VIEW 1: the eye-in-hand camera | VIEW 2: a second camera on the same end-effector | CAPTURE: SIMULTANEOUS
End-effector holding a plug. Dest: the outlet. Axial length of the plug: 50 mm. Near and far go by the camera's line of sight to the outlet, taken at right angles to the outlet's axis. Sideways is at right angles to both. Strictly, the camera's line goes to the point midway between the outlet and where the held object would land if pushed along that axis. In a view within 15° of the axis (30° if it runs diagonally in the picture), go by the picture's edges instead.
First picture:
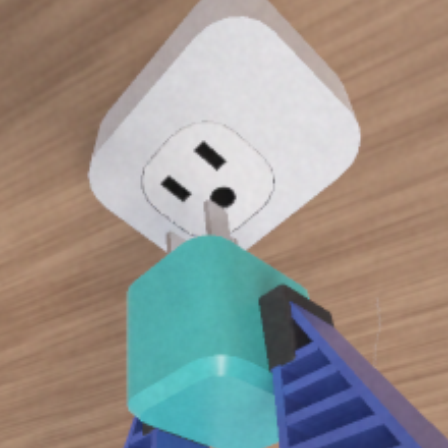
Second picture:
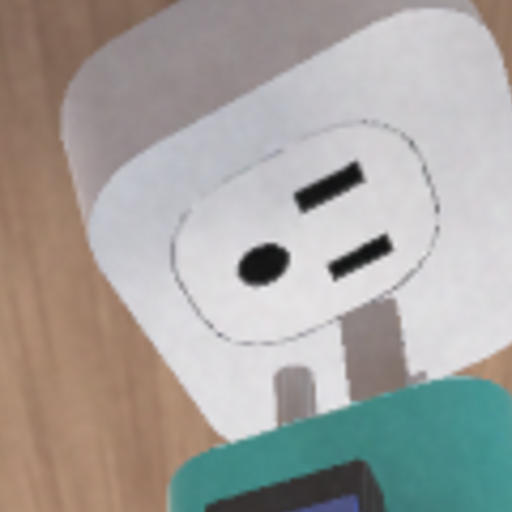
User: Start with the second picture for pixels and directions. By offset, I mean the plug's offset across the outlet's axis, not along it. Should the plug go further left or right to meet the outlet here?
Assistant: right
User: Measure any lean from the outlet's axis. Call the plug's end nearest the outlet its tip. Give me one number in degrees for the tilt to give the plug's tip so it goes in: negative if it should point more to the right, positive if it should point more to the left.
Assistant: +10°
